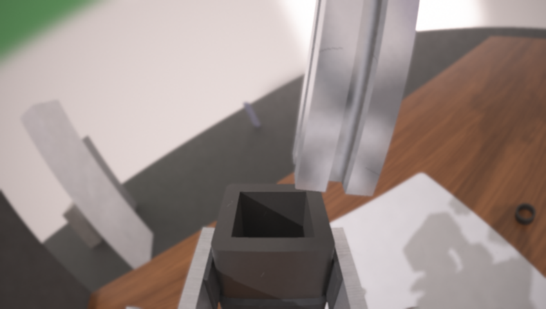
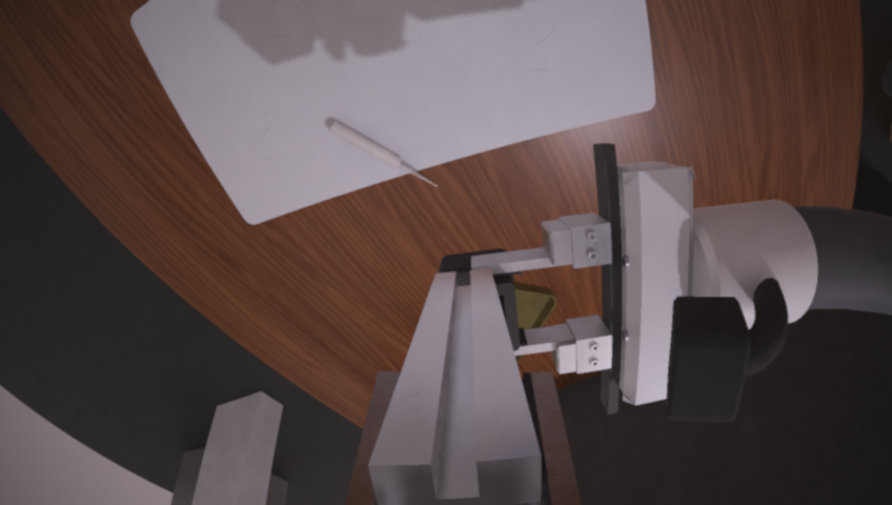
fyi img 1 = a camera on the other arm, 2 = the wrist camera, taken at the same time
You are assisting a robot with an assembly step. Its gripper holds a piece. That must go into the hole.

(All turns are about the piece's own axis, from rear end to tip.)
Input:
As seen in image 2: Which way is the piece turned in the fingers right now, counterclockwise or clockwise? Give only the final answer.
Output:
Counterclockwise

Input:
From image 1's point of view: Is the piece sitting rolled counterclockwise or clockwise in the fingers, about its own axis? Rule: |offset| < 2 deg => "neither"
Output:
Counterclockwise
